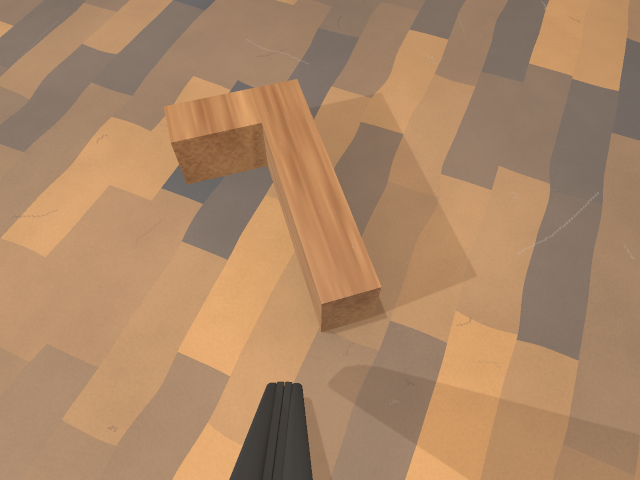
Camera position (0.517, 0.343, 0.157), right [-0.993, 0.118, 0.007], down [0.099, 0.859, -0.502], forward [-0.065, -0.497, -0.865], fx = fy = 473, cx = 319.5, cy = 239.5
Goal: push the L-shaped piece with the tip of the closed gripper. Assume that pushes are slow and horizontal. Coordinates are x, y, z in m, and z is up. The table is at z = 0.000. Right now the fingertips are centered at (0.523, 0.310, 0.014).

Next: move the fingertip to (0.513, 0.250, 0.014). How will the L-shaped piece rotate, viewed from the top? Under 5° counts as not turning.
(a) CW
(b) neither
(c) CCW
c
